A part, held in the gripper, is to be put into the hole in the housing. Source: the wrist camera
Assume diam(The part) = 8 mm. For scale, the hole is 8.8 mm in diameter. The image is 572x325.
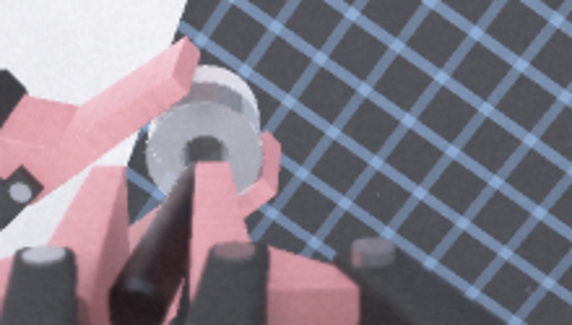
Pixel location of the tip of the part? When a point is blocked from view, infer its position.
[202, 180]
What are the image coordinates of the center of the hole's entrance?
[204, 157]
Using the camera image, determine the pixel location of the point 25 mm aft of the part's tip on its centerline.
[179, 224]
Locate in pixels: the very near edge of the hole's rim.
[205, 137]
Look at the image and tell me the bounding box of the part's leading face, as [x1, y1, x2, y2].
[186, 164, 218, 195]
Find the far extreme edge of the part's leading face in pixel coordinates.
[202, 195]
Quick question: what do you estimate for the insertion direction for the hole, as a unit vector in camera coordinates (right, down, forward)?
[-0.04, -0.36, 0.93]
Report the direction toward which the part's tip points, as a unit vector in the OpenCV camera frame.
[0.10, -0.22, 0.97]
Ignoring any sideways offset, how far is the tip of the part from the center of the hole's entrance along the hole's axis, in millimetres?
19.5 mm
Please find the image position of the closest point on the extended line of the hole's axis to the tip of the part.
[203, 199]
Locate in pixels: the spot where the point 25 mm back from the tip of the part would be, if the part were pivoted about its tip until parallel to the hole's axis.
[201, 246]
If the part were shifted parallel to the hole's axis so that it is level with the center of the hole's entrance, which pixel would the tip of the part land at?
[203, 139]
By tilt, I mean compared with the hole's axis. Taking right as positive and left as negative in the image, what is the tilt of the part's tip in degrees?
8°
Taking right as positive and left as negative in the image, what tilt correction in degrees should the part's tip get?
-8°
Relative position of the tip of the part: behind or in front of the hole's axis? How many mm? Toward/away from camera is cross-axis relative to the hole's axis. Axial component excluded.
3.9 mm in front
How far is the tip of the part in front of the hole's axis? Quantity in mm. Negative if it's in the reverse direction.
3.9
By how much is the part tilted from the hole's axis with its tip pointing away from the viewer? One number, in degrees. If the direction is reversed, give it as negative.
8
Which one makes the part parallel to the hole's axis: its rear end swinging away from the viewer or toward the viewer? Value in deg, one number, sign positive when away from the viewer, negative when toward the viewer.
8
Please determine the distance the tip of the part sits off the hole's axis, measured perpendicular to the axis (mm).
3.9
